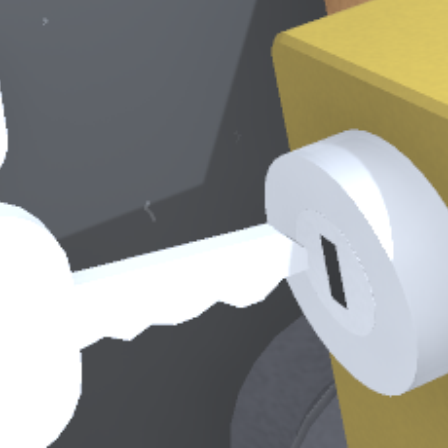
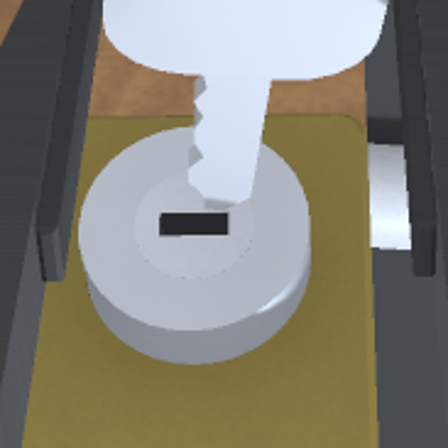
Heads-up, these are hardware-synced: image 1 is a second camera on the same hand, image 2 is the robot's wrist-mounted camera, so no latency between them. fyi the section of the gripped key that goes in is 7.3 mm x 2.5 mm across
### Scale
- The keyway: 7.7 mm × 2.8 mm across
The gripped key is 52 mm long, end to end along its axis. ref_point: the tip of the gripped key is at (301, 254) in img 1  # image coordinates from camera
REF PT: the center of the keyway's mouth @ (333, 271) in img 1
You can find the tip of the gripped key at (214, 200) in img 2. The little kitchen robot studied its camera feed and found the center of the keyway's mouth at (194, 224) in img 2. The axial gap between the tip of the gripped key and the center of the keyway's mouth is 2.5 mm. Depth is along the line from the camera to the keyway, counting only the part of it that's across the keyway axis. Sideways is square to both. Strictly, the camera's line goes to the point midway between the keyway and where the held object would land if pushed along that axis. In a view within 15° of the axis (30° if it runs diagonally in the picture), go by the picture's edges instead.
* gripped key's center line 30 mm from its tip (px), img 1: (34, 324)
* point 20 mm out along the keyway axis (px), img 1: (165, 342)
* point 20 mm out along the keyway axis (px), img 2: (182, 125)
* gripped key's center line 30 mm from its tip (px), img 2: (238, 39)
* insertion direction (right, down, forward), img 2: [0.00, 0.64, 0.77]
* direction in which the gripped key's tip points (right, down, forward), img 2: [-0.12, 0.64, 0.75]
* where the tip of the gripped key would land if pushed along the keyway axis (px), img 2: (215, 211)
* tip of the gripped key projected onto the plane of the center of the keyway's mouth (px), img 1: (321, 245)
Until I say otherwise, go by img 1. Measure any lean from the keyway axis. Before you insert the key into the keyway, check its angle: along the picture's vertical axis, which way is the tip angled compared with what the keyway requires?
Down
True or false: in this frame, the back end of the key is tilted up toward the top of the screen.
True
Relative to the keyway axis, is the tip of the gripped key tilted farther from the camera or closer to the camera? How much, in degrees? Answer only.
farther, 4 degrees
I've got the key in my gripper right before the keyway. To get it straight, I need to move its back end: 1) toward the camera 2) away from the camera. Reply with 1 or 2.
2
